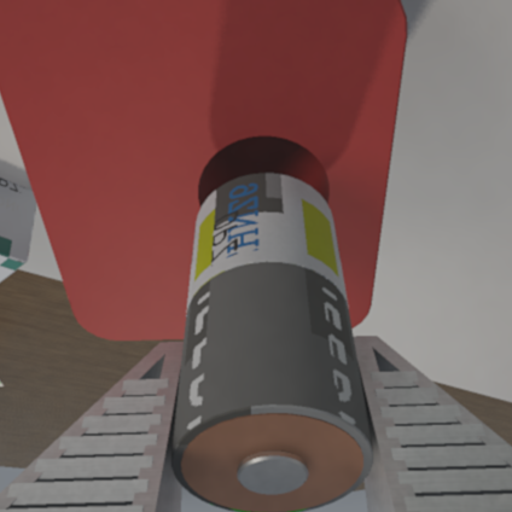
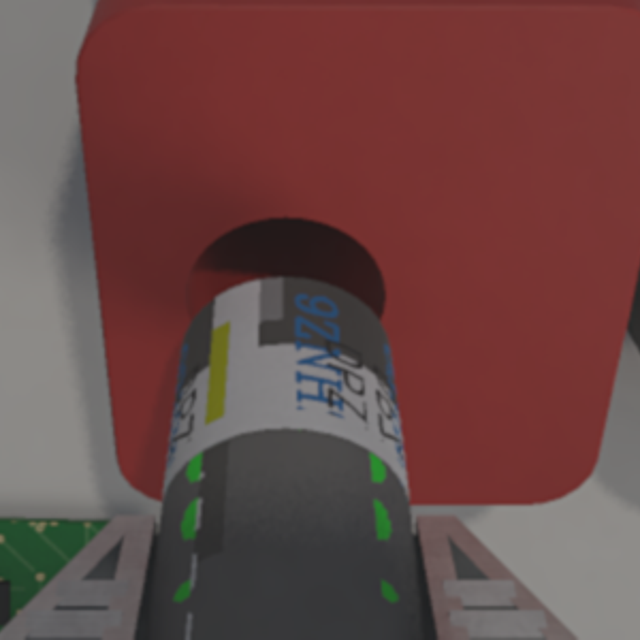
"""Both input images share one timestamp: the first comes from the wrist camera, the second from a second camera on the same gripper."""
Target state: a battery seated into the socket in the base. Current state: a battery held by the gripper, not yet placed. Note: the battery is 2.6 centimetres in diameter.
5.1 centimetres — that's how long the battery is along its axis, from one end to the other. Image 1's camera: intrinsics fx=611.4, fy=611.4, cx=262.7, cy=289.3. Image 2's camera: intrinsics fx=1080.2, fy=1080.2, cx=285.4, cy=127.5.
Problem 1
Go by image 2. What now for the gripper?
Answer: It's lined up and straight, so push it straight in.
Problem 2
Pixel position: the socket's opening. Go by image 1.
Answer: (263, 195)
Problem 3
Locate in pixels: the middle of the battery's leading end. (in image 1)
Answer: (264, 231)
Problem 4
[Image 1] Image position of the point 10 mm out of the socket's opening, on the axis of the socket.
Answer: (264, 225)
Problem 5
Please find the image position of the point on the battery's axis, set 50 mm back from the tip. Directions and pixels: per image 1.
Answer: (272, 468)
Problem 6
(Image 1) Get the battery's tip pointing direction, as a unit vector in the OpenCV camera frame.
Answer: [-0.02, -0.68, 0.73]
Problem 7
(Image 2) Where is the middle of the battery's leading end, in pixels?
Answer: (285, 358)
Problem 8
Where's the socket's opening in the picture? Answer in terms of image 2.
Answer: (285, 299)
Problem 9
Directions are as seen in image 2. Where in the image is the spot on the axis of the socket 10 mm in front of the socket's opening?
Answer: (285, 350)
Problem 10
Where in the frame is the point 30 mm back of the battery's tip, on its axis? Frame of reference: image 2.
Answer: (285, 566)
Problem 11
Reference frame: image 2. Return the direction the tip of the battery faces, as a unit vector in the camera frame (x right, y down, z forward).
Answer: [0.00, -0.51, 0.86]
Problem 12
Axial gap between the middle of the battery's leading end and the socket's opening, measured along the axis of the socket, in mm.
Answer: 11.7 mm
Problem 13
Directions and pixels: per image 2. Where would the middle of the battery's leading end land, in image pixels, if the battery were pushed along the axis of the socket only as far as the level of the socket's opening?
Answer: (285, 297)
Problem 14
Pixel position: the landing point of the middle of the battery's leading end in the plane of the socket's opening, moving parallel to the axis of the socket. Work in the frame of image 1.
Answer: (263, 196)
